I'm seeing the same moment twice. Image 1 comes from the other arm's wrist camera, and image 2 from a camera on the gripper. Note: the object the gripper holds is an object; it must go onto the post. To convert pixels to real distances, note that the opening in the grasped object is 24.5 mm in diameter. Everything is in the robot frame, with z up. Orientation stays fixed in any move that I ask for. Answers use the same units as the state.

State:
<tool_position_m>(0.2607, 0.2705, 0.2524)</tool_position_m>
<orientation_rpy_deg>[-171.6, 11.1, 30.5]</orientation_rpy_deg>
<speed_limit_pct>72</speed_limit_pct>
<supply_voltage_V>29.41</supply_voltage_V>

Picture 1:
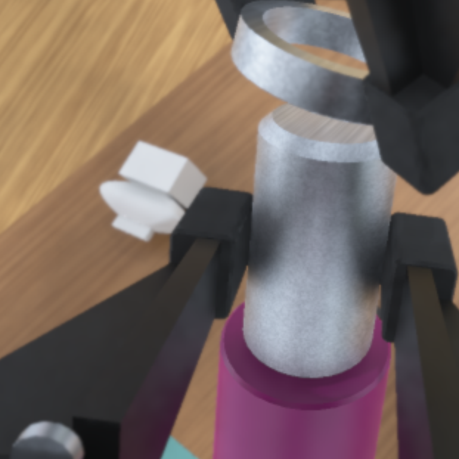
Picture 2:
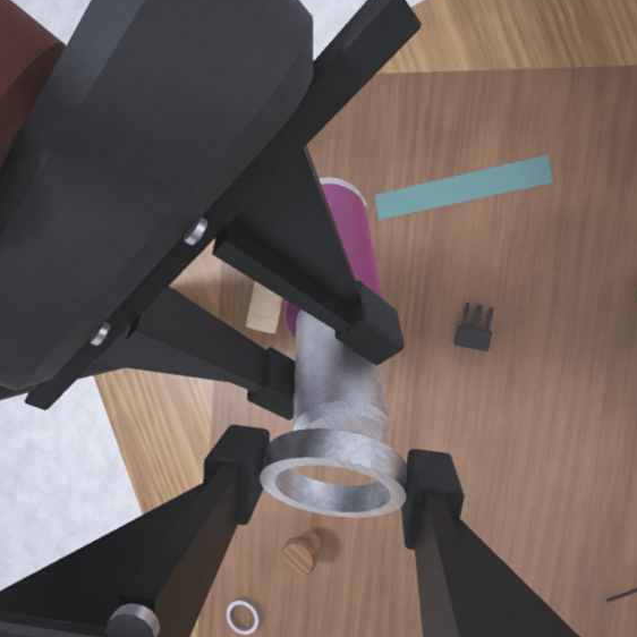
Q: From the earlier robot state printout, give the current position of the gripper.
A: (0.2607, 0.2705, 0.2524)
